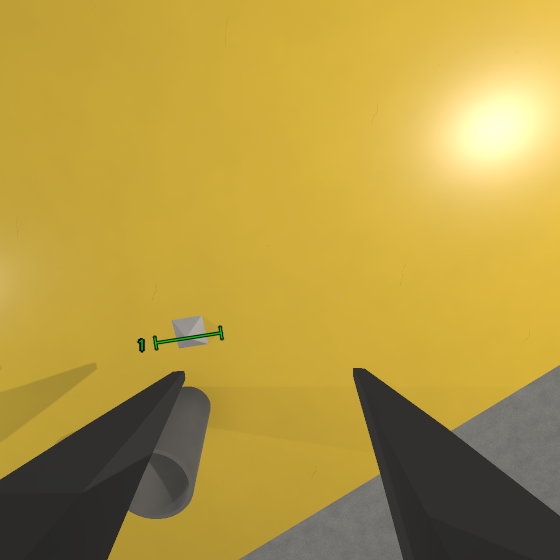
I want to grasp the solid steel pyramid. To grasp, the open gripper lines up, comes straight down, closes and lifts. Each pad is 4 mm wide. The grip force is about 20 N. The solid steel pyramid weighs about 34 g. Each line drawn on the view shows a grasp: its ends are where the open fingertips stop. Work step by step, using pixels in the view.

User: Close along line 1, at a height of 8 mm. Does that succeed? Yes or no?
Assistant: Open fingertips: [155, 343] and [221, 332]
Way in: clear.
The fingers overlap it by 5 mm from their tips.
They meet a corner or a slope.
That's too steep for friction to hold.
Answer: No
